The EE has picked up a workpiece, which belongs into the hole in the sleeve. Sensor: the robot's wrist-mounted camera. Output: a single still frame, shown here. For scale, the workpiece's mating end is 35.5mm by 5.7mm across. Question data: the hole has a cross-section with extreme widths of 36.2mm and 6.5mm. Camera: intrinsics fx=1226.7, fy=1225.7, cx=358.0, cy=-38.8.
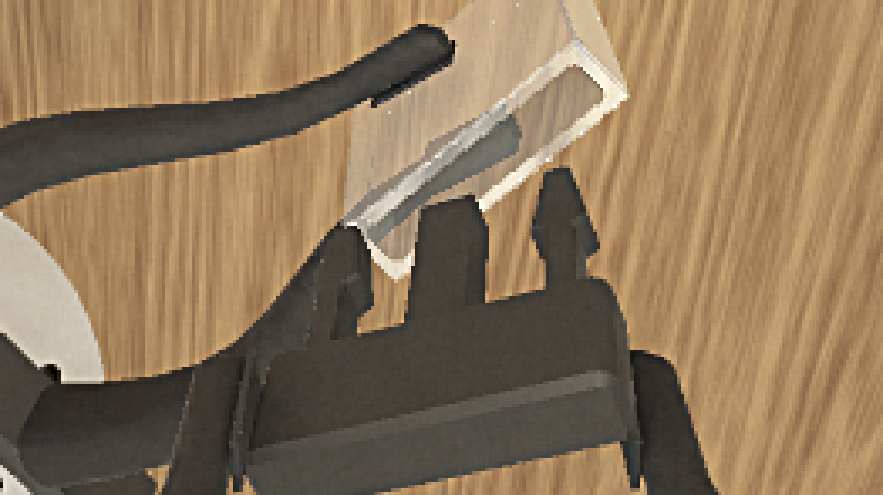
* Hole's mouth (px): (482, 166)
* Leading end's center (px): (455, 216)
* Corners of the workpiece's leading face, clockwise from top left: (331, 230), (569, 164), (584, 202), (348, 265)
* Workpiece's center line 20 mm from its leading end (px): (444, 319)
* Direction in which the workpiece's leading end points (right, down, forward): [0.13, -0.38, 0.91]
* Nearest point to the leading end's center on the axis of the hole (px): (484, 180)
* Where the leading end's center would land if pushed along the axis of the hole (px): (454, 201)

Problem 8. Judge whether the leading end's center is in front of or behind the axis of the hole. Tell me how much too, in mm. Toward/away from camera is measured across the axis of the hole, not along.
4.8 mm behind

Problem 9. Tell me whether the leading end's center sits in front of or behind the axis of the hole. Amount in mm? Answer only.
4.8 mm behind

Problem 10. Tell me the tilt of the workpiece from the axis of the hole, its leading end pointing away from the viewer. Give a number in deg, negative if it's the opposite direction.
-3.2

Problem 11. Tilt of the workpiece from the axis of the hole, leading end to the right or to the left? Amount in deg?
5.6 degrees right

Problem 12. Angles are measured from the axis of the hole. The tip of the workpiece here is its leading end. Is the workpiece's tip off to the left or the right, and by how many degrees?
The right, 5.6°

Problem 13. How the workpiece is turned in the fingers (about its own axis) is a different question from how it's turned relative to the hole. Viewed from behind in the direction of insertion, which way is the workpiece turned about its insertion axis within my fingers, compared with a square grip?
Anticlockwise

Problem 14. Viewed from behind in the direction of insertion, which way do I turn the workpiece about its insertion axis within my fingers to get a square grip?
Clockwise

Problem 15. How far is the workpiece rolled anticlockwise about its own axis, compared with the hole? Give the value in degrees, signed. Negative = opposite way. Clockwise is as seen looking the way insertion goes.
-21.4
